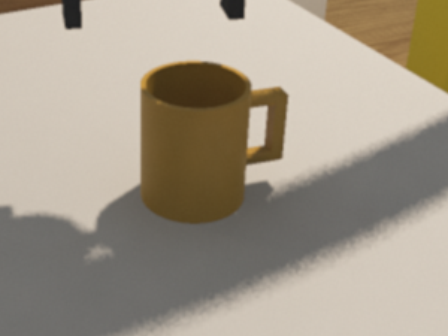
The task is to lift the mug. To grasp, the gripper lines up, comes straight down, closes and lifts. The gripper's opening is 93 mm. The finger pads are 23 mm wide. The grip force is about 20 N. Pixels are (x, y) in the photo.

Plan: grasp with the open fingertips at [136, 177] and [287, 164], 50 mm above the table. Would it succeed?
No.
